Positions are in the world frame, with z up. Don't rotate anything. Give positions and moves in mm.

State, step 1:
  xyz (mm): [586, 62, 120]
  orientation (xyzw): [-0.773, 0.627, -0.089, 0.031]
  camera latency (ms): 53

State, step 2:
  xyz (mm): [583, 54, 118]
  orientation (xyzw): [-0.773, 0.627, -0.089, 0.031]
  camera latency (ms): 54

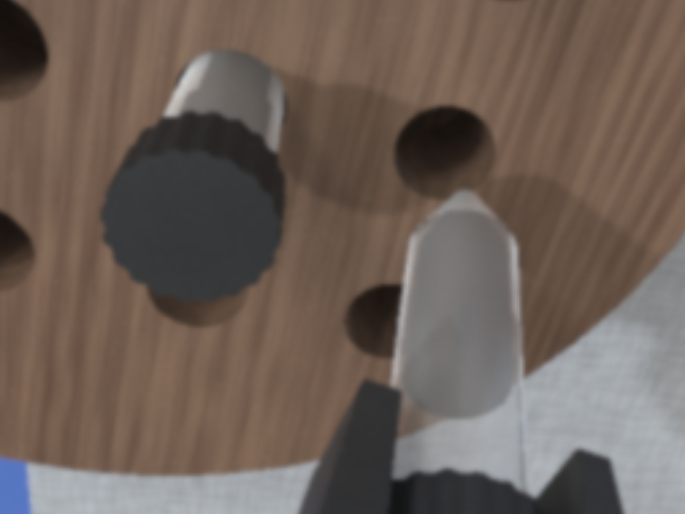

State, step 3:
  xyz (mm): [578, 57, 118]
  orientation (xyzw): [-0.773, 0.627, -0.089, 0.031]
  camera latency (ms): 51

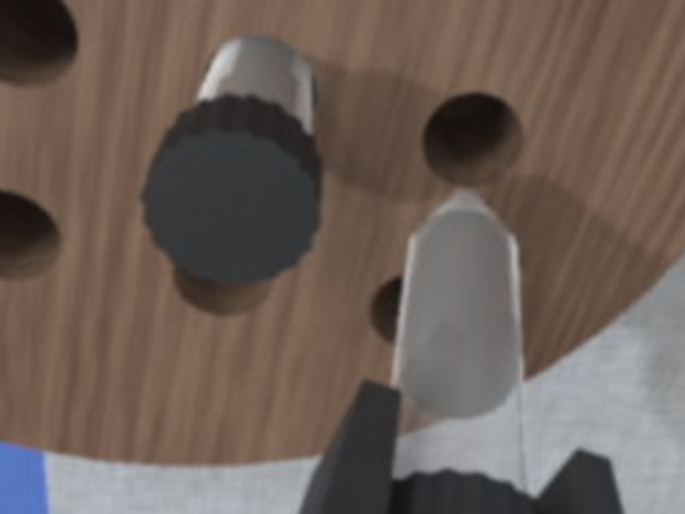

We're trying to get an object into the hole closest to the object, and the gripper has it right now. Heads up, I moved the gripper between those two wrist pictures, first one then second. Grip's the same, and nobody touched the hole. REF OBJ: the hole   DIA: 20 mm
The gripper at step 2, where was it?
[583, 54, 118]
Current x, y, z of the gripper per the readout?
[578, 57, 118]
